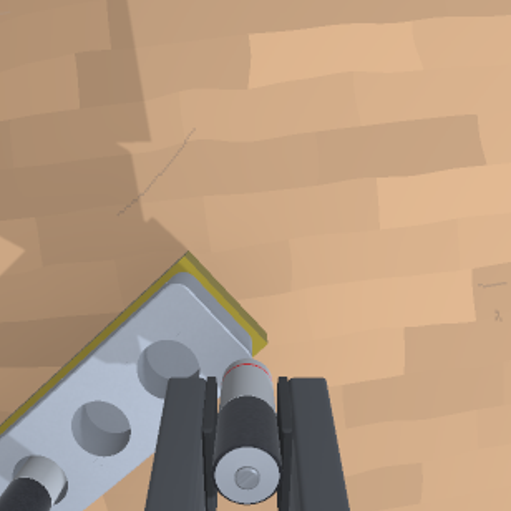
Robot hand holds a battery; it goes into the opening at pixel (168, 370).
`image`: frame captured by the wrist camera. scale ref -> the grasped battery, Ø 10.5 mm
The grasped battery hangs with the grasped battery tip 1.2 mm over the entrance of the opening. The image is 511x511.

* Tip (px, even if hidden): [247, 381]
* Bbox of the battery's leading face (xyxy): [223, 358, 271, 403]
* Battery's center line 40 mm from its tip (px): [247, 464]
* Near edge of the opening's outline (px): [173, 340]
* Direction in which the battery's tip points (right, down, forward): [0.00, -0.05, 1.00]
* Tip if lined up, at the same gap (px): [167, 371]
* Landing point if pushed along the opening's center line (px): [247, 379]
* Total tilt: 0.8°
